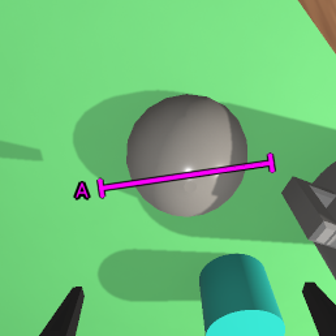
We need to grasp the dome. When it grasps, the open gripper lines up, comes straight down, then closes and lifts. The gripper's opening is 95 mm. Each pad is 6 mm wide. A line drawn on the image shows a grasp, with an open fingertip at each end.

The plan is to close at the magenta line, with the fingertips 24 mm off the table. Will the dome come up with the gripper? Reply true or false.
false
